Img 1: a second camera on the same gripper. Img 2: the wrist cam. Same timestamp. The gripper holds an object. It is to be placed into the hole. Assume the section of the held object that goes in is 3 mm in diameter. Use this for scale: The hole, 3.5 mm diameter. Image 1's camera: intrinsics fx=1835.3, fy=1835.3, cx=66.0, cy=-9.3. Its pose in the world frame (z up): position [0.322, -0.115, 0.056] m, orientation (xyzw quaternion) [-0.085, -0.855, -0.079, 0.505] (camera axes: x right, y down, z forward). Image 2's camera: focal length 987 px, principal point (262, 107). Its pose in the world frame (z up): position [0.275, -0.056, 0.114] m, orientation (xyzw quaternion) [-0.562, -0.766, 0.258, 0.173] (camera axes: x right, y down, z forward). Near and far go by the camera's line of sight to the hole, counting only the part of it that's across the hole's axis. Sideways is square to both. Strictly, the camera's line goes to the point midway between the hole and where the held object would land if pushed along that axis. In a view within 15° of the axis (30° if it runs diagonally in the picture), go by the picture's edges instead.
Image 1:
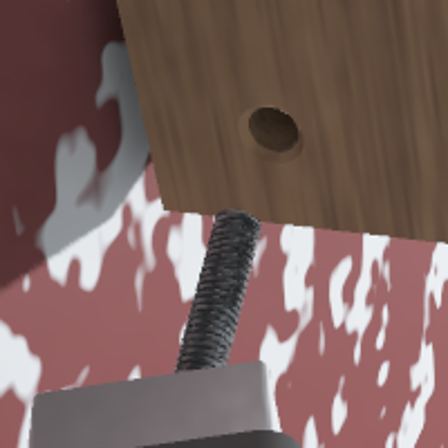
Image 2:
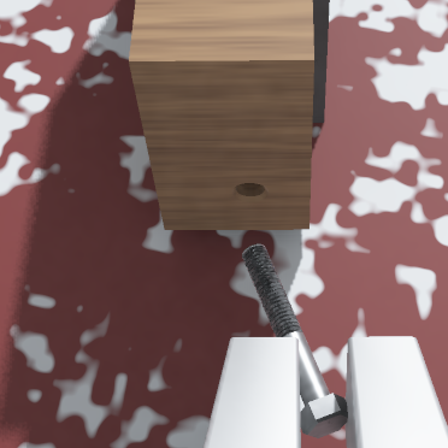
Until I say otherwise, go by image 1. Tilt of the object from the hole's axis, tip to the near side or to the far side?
Near side
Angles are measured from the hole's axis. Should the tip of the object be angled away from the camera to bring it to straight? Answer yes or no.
yes
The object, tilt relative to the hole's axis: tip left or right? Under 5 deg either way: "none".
Left
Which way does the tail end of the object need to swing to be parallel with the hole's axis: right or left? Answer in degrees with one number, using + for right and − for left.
-15
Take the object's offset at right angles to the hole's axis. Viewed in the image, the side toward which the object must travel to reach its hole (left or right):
Left
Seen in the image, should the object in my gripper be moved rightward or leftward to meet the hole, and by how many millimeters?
Leftward, 1.1 mm
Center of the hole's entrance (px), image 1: (270, 134)
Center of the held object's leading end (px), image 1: (239, 221)
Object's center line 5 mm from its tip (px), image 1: (220, 292)
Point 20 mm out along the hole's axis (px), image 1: (146, 334)
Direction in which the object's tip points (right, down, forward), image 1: [0.28, -0.78, 0.56]
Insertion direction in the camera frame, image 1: [0.43, -0.51, 0.75]
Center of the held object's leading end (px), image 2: (253, 251)
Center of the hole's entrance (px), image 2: (250, 192)
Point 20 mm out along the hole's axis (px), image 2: (247, 350)
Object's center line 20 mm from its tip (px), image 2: (320, 406)
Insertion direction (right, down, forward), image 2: [0.01, -0.81, 0.59]
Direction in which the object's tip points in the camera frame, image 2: [-0.35, -0.71, 0.61]
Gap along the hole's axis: 8.4 mm
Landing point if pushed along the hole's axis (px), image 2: (254, 188)
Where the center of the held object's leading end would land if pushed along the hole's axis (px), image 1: (286, 142)
